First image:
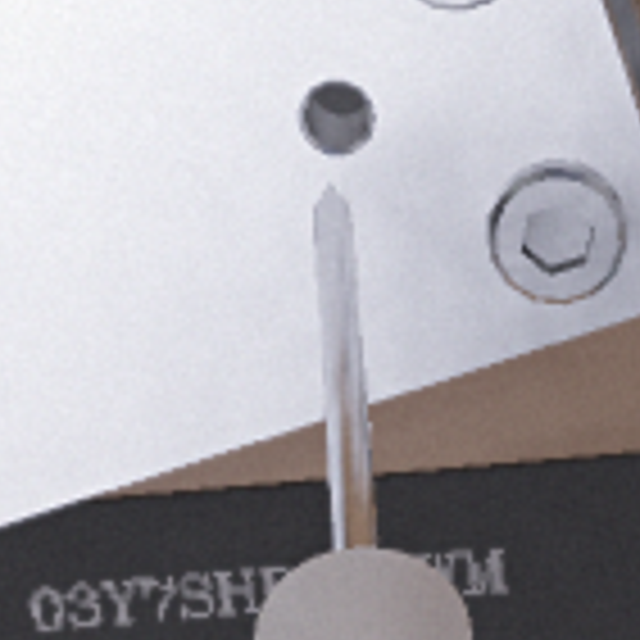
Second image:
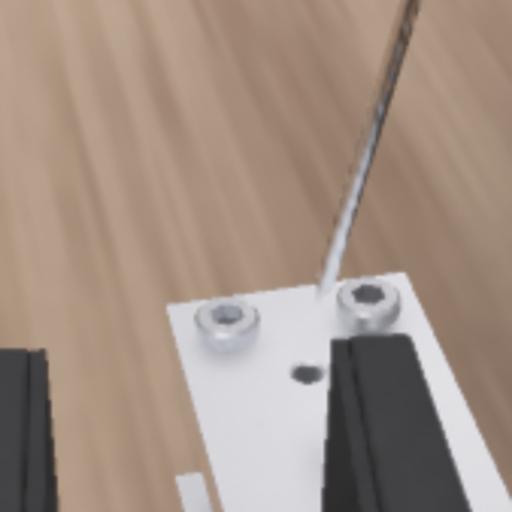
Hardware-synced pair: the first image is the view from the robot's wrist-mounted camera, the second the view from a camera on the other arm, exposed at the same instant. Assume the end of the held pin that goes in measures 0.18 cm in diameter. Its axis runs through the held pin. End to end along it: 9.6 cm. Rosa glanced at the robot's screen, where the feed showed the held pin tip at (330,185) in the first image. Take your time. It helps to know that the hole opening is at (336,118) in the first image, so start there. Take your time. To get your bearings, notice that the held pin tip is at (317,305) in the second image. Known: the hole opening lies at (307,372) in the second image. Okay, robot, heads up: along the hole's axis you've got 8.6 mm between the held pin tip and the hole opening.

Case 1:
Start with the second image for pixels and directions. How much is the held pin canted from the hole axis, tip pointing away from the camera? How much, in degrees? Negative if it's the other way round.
-3
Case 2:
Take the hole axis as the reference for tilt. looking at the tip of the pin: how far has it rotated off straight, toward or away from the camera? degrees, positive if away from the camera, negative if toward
-3°
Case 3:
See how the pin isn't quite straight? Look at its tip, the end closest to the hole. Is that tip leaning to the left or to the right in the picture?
Left
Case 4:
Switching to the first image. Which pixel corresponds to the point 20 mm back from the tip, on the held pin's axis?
(346,410)
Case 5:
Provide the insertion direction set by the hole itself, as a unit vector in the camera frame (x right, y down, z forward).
[0.00, -0.47, 0.88]
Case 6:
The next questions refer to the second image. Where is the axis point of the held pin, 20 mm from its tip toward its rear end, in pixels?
(371,130)
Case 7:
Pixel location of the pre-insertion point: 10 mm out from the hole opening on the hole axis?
(308,293)
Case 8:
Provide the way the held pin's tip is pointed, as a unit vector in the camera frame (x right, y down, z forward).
[-0.22, 0.77, 0.59]
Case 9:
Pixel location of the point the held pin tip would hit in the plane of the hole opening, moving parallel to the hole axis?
(316,372)
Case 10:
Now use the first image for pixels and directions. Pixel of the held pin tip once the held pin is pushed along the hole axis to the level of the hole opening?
(337,137)
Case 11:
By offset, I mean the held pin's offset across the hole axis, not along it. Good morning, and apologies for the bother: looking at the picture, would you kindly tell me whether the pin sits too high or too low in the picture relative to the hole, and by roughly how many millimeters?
Too low, by 0.9 mm
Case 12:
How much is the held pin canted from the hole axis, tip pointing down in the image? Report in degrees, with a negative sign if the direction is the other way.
-13
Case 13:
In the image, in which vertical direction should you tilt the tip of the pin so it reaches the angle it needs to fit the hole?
Down
